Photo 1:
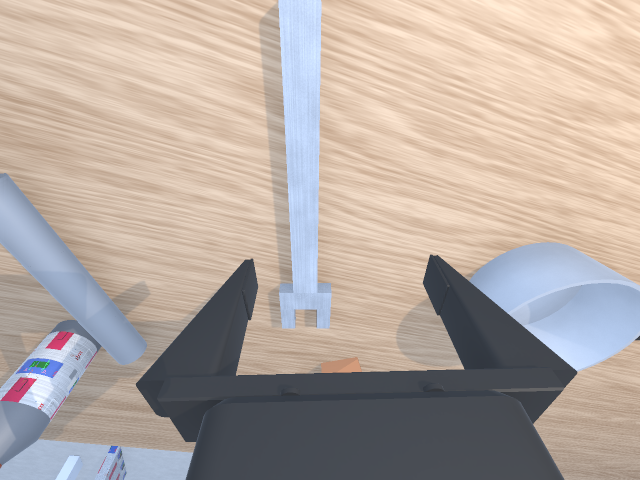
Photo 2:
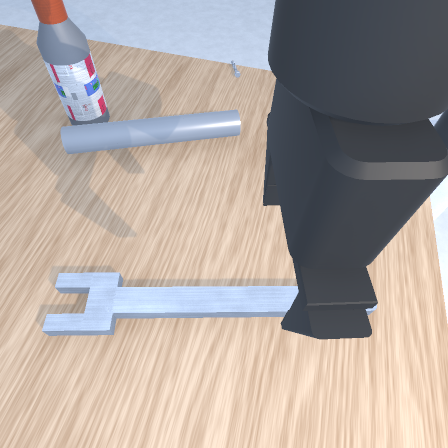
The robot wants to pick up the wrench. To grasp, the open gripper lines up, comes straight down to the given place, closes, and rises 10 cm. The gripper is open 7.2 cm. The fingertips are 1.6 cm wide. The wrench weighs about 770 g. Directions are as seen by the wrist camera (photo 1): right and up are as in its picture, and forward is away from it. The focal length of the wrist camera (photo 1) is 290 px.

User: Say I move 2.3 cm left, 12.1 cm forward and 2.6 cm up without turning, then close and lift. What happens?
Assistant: It's held firmly, and lifts cleanly.

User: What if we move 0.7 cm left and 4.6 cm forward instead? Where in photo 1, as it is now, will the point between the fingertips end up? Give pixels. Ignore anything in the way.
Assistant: (324, 262)

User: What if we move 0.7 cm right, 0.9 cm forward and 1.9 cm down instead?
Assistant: (354, 311)

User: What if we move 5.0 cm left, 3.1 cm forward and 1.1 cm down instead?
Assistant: (242, 286)

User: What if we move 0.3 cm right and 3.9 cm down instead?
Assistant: (347, 364)

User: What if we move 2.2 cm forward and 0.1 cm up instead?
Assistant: (337, 263)

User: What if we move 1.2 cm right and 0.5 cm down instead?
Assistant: (369, 283)

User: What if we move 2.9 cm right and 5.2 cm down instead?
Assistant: (409, 395)

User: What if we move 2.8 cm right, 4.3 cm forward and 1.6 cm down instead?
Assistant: (384, 290)
